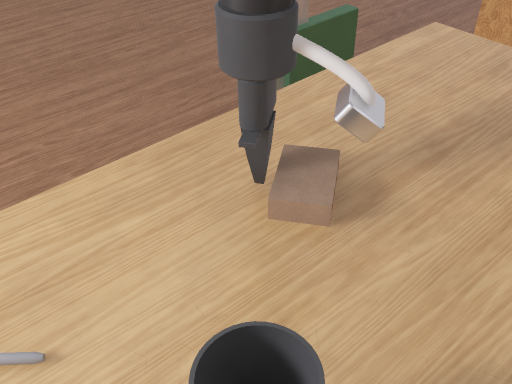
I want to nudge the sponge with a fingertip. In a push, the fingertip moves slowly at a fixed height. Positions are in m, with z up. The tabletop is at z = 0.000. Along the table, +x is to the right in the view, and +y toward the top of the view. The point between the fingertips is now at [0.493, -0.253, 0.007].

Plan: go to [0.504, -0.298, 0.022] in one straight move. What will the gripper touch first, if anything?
The sponge
